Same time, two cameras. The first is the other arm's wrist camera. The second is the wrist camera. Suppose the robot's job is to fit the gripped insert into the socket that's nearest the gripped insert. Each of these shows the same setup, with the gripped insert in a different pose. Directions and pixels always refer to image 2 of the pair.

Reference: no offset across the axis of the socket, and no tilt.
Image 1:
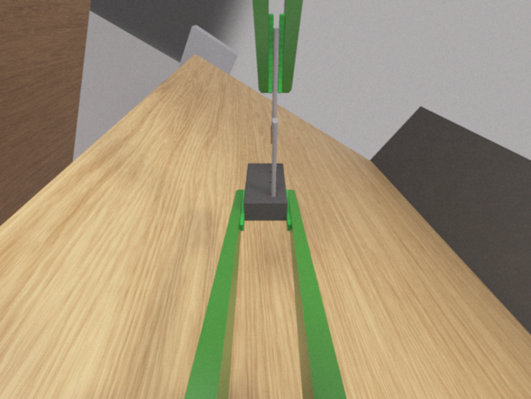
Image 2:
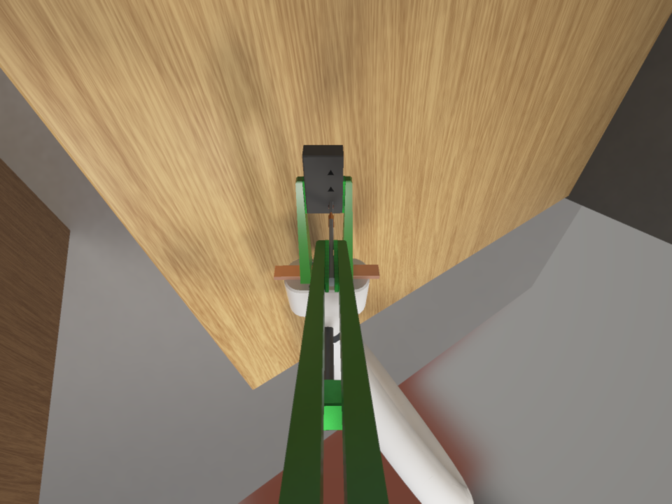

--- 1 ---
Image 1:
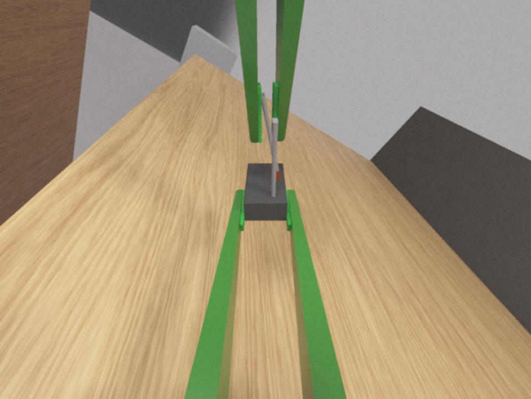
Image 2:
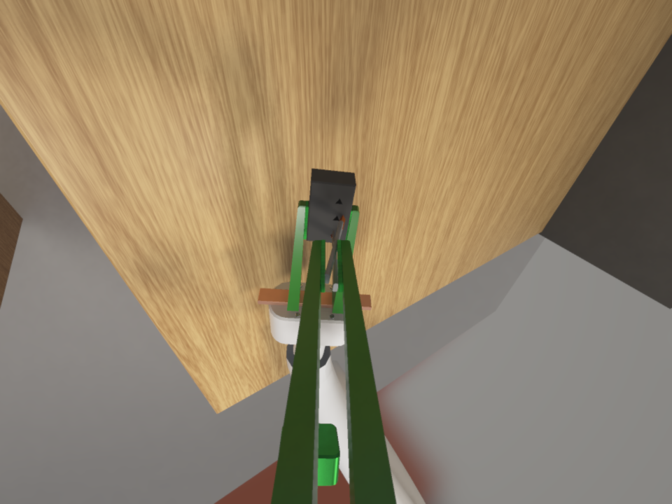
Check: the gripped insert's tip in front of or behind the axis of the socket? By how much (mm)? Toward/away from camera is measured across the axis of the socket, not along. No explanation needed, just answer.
In front, 1.4 mm

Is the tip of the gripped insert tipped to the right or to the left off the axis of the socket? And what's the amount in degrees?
Right, 11°

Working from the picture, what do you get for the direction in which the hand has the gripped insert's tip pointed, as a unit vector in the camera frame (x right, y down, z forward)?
[0.16, -0.65, 0.74]

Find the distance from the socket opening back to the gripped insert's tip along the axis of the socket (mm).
0.5 mm

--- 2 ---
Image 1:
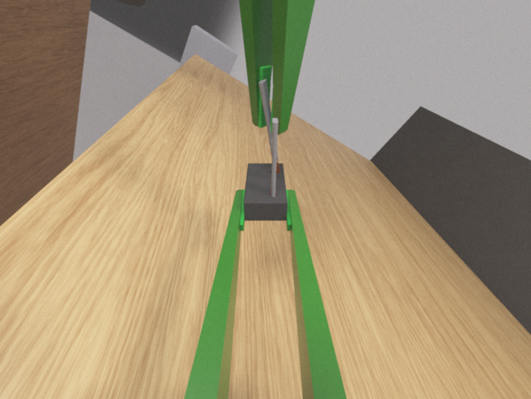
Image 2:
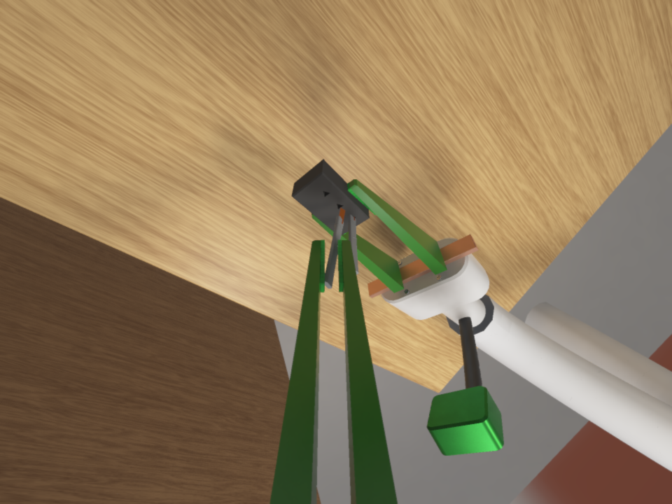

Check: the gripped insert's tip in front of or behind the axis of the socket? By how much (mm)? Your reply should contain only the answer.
In front, 2.9 mm

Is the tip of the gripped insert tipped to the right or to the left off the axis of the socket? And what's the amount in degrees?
Right, 8°

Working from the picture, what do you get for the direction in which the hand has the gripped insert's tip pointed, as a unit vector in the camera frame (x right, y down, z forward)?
[0.15, -0.79, 0.59]

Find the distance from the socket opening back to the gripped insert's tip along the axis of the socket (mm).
7.4 mm
